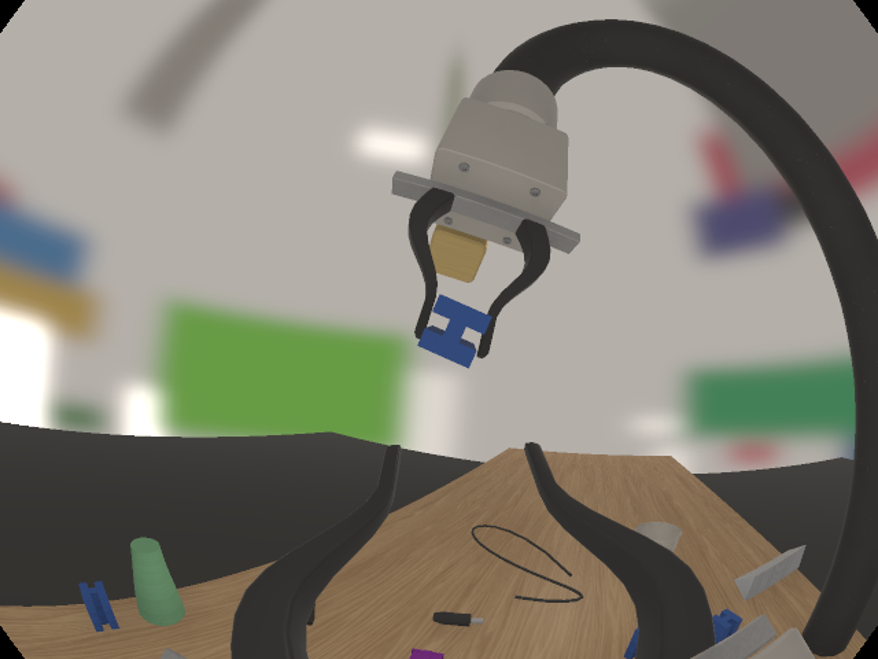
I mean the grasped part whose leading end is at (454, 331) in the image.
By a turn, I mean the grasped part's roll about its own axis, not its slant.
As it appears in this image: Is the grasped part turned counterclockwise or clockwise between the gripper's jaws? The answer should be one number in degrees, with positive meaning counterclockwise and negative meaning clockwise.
-6
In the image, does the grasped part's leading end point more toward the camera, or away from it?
Toward
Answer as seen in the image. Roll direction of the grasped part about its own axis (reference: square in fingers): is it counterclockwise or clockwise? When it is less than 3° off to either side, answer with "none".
Clockwise
